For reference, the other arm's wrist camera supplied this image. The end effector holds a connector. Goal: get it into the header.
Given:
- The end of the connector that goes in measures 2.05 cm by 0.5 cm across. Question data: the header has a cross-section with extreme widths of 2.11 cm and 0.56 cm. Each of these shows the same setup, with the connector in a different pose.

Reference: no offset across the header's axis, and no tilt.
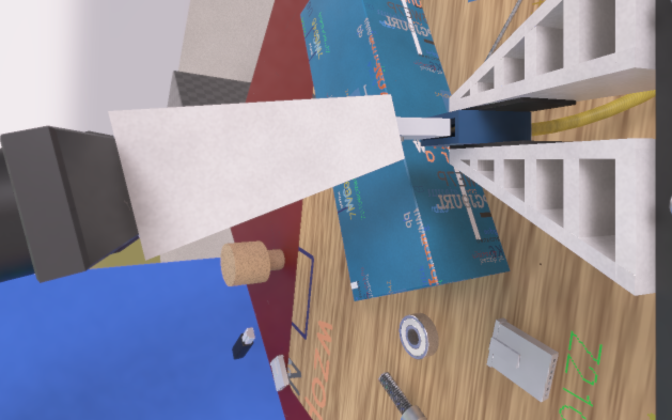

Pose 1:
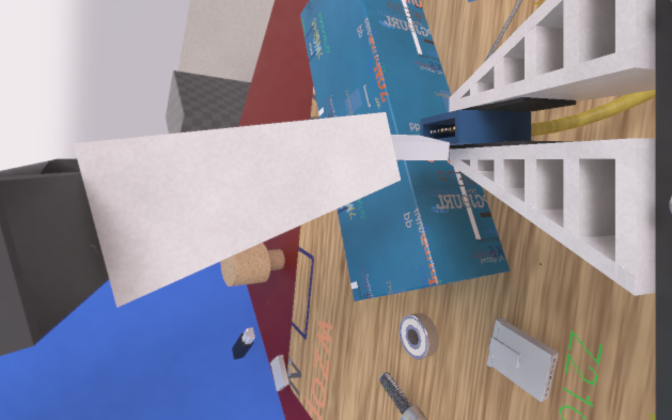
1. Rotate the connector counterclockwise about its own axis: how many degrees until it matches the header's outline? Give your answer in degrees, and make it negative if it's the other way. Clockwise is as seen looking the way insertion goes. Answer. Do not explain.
9
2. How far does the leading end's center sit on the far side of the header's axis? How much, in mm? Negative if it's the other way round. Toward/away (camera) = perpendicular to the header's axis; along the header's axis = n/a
-6.3
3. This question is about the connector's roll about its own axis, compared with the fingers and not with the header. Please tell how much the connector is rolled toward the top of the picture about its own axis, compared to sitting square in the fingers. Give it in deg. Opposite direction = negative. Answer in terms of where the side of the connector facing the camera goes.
-9
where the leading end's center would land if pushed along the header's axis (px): (447, 146)

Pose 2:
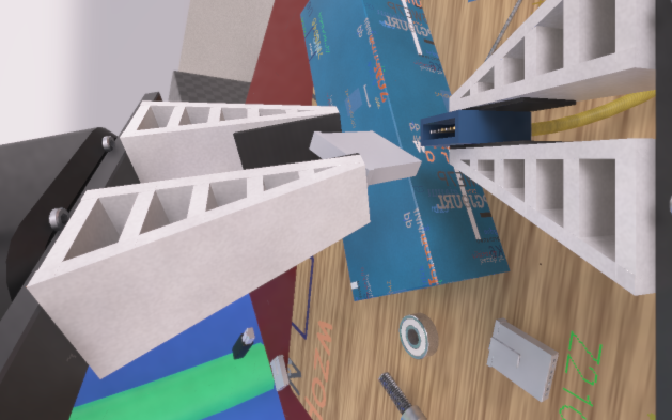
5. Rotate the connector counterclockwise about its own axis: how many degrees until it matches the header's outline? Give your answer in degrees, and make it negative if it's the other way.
30
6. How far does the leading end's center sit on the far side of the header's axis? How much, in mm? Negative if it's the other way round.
0.1
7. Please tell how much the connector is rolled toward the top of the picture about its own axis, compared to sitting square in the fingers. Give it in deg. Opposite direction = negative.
4
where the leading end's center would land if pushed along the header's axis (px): (437, 152)

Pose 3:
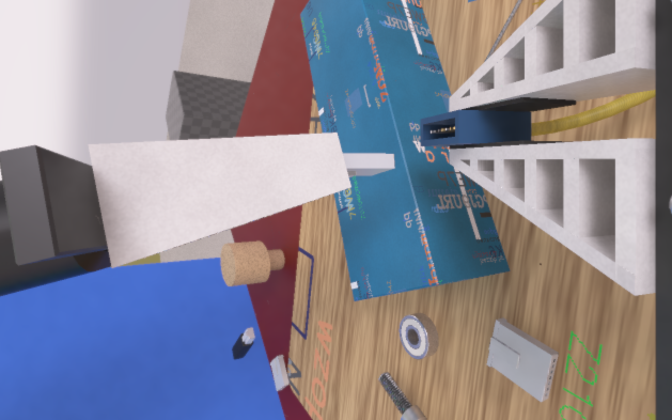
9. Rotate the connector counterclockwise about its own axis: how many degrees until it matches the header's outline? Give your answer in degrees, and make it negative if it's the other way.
-9
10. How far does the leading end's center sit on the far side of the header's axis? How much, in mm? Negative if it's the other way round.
19.7
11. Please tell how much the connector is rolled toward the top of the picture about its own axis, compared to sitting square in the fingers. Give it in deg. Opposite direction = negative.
0
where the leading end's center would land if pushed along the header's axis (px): (411, 165)

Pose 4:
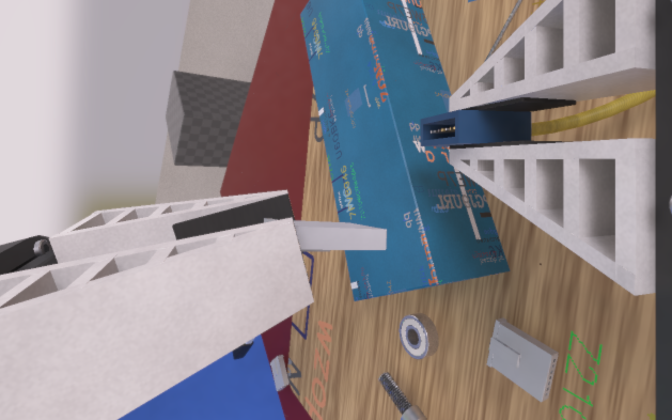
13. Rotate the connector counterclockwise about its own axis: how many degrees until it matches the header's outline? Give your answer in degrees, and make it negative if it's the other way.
-4
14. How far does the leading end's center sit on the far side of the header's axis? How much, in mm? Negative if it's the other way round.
-12.7
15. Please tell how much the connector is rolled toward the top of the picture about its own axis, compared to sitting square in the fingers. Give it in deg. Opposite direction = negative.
13
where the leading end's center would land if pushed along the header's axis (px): (461, 231)
